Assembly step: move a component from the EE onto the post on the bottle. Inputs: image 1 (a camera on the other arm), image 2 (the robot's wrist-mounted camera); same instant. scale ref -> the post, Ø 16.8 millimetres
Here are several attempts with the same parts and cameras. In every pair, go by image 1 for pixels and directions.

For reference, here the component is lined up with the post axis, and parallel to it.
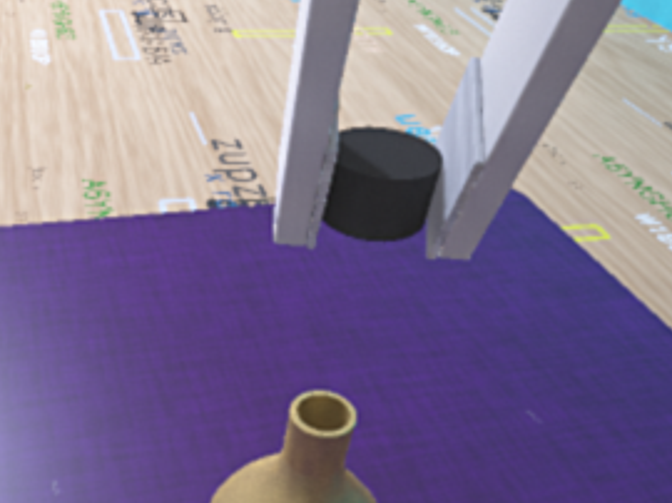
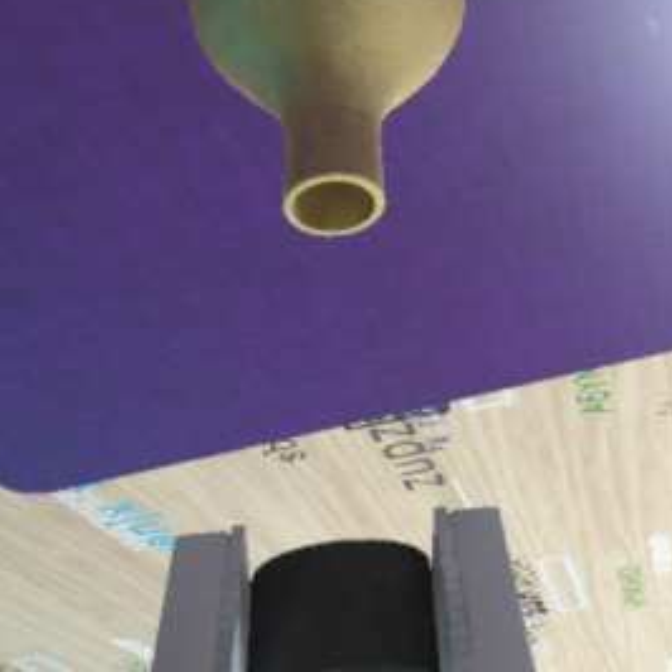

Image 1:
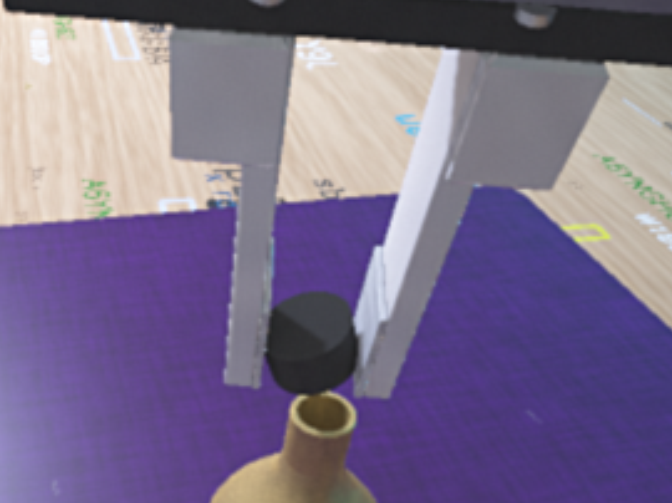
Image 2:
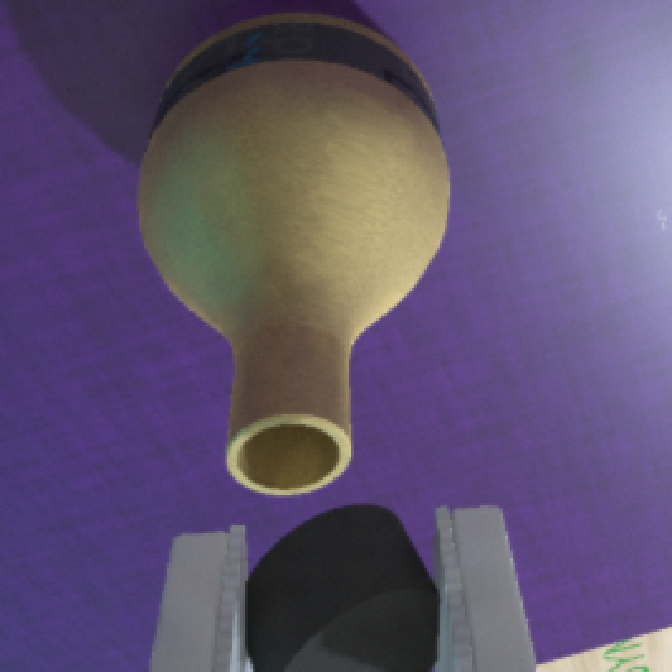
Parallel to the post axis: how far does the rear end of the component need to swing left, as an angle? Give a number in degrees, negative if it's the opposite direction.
-19
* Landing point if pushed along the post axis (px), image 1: x=305, y=410
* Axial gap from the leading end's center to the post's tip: 0.016 m

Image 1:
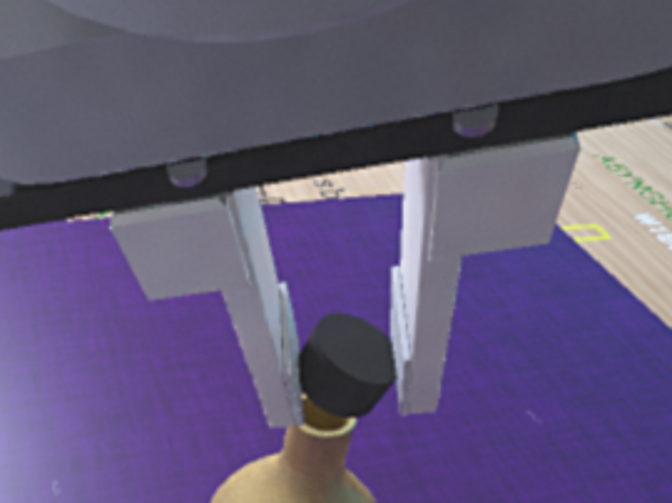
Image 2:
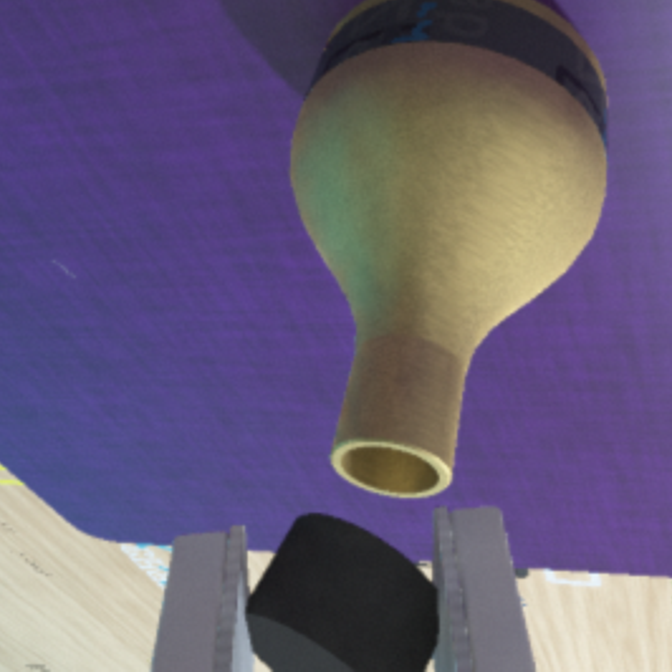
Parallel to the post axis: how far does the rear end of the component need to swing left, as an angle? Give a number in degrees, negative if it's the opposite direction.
18
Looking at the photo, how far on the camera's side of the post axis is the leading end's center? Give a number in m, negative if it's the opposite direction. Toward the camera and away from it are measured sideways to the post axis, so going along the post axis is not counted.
0.005
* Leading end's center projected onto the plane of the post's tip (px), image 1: x=323, y=426
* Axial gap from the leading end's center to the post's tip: 0.014 m

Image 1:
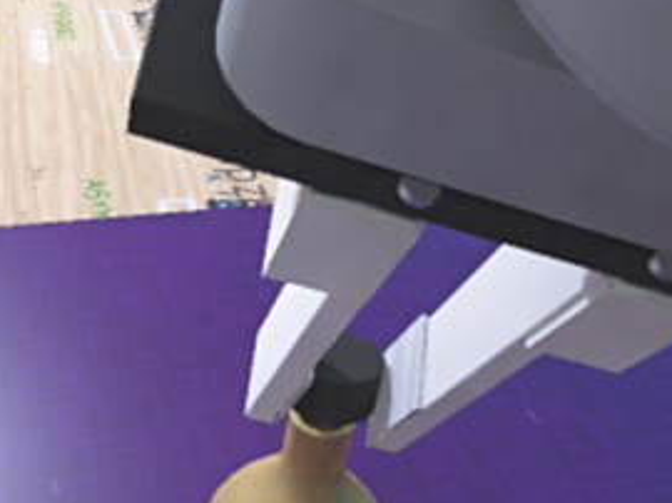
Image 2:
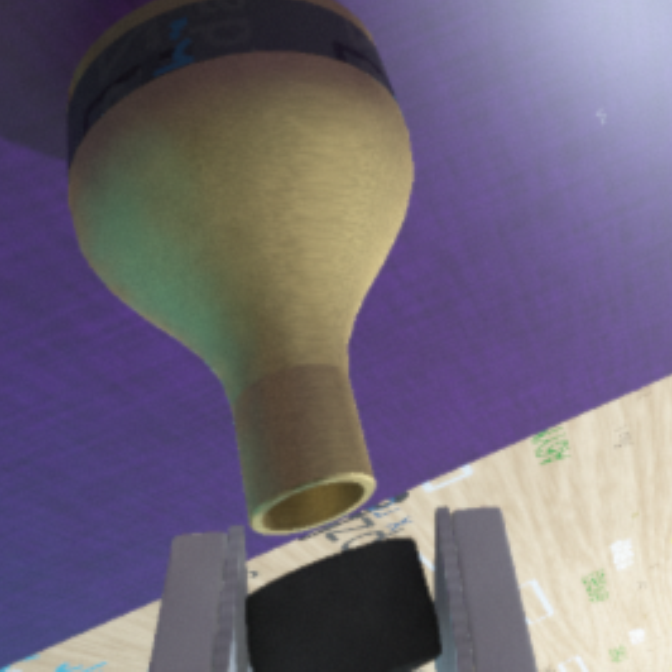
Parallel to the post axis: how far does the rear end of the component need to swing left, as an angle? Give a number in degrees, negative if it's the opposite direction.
-3
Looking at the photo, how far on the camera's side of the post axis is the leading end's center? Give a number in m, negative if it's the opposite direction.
0.005
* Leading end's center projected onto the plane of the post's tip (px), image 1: x=323, y=427
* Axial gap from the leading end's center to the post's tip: 0.009 m
